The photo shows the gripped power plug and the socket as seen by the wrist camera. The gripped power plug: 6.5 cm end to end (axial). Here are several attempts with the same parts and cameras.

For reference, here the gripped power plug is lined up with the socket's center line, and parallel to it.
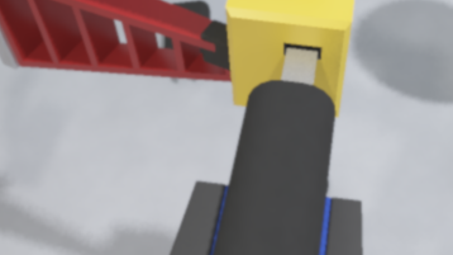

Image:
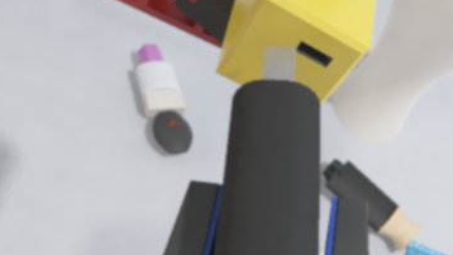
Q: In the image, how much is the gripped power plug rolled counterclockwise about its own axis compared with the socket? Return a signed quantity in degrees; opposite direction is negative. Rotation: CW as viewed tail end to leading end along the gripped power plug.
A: +27
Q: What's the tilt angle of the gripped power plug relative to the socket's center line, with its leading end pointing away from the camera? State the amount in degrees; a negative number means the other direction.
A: +2
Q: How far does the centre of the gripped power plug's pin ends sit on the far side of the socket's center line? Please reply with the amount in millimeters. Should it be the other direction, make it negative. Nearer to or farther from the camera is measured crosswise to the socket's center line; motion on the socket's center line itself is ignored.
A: -1.5
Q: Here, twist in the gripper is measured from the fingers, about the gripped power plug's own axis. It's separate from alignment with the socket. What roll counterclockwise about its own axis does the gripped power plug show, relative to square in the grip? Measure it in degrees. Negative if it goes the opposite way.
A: +1
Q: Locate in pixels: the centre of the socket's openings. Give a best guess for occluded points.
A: [299, 73]

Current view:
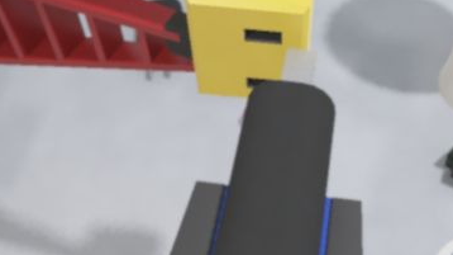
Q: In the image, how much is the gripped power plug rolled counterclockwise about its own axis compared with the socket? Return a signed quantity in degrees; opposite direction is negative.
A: 0
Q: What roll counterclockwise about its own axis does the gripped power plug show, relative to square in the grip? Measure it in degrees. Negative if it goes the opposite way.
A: 0
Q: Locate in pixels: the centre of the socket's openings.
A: [263, 61]

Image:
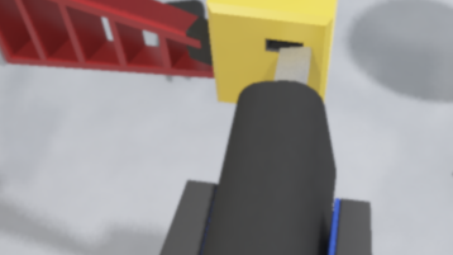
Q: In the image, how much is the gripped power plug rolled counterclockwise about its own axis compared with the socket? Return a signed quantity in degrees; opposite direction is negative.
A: +12
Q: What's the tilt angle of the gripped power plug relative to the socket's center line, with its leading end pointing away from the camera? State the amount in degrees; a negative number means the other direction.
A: -1
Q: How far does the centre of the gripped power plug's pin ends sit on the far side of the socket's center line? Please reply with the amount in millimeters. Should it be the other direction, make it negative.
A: -0.6
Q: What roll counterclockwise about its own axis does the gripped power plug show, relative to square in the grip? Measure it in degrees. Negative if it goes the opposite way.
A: +12
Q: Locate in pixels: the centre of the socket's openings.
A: [283, 71]

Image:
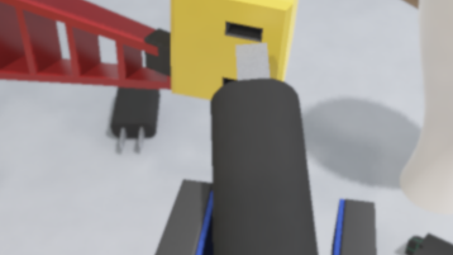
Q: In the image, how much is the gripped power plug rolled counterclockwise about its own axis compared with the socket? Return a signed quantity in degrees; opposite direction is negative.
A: +10
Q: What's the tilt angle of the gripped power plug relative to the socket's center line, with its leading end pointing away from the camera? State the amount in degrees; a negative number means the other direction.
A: -10
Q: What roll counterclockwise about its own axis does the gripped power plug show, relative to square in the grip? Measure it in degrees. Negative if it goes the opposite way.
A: +4
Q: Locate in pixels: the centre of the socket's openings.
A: [241, 60]

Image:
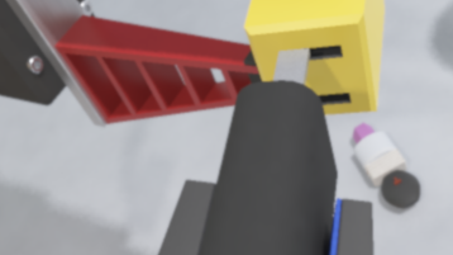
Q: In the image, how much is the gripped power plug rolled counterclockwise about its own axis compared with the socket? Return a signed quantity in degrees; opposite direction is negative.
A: -1
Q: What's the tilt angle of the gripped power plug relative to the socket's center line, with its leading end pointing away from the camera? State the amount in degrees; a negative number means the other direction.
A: 0
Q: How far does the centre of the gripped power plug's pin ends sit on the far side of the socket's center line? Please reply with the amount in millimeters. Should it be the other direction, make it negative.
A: -1.3
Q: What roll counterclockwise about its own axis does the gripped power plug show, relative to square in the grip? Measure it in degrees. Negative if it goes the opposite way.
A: +14
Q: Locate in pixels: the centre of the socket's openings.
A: [328, 76]
